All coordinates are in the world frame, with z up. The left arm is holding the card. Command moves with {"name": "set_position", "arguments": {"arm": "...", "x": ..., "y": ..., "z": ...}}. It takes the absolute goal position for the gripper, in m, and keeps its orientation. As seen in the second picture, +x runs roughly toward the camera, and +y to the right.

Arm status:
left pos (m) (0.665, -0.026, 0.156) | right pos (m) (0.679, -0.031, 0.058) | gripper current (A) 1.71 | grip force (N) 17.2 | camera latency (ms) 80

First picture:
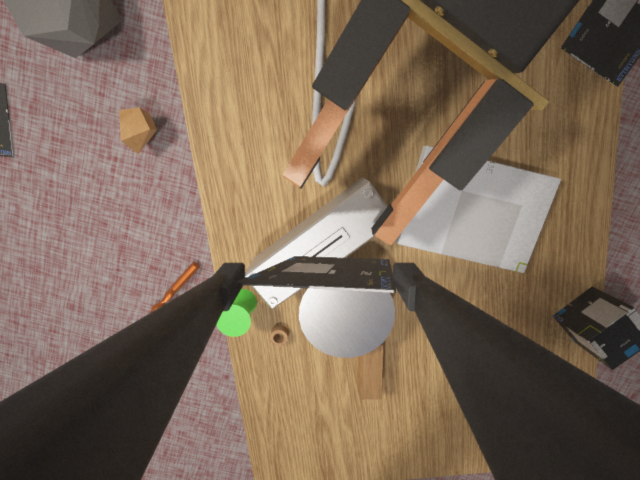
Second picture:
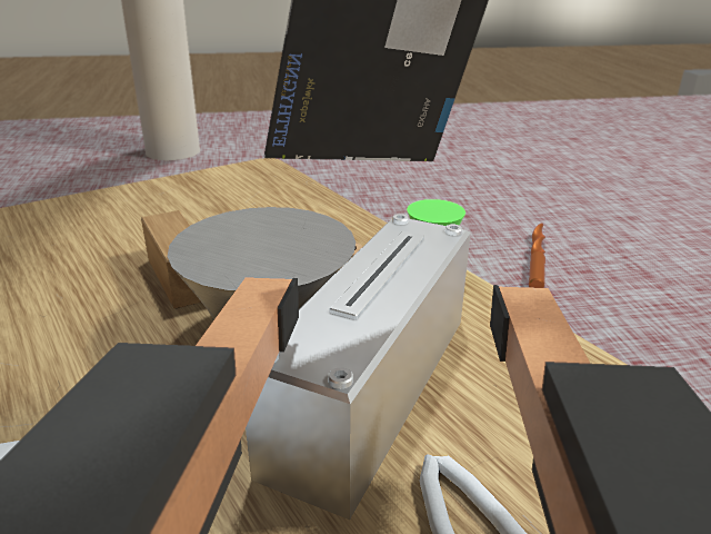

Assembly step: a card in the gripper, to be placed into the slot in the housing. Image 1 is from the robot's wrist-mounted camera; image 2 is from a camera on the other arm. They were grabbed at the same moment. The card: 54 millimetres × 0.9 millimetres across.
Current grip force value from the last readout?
17.2 N
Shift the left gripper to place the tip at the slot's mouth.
{"name": "set_position", "arguments": {"arm": "left", "x": 0.643, "y": -0.018, "z": 0.110}}
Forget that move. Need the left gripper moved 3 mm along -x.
{"name": "set_position", "arguments": {"arm": "left", "x": 0.662, "y": -0.026, "z": 0.156}}
